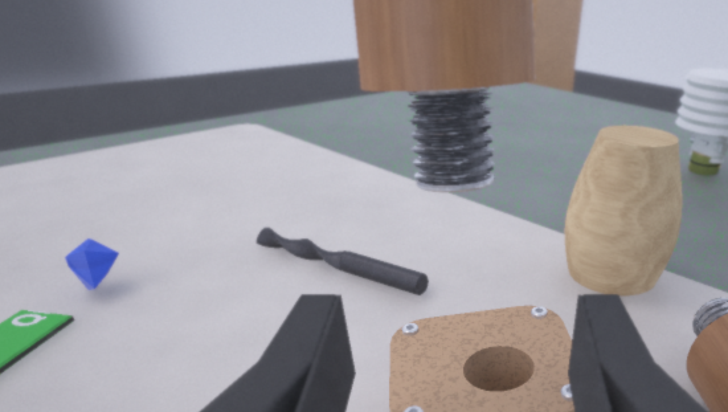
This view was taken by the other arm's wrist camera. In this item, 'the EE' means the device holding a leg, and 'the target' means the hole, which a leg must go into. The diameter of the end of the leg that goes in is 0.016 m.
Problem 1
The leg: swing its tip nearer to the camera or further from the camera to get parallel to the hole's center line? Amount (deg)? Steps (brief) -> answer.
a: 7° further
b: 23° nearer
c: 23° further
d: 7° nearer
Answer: If it were straight, the leg would be seen about 70° from end-on
It's seen about 77° from end-on
Its back end leans 77 - 70 = 7° further from the camera, so its tip points nearer to the camera
=> a

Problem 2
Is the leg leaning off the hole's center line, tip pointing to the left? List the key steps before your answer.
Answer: Tip at (455, 183)
20 mm back along its center line: (448, 72)
If it were straight, that would be at (444, 74)
The difference has a component of 3.3 px to the right
At about 5.59 px/mm, that's 3.3 / 5.59 = 0.6 mm
Its back end leans asin(0.6 / 20) = 2° that way, so its tip points to the left
=> yes

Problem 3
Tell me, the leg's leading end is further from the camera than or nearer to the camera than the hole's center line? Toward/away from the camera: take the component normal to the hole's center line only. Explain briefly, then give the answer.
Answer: Tip at (455, 183), hole at (498, 367)
Gap along the axis ≈ 45.9 mm
Pushed straight in, it lands at (473, 365)
Its miss has a component of 4.3 px further from the camera
Scale that way ≈ 2.62 px/mm
Offset = 4.3 / 2.62 = 1.6 mm
=> further

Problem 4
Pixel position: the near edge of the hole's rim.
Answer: (501, 391)

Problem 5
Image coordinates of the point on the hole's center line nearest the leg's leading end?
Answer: (486, 183)

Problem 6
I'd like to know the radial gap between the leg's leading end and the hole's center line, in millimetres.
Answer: 6.2 mm

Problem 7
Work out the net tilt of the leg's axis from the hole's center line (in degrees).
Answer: 8°
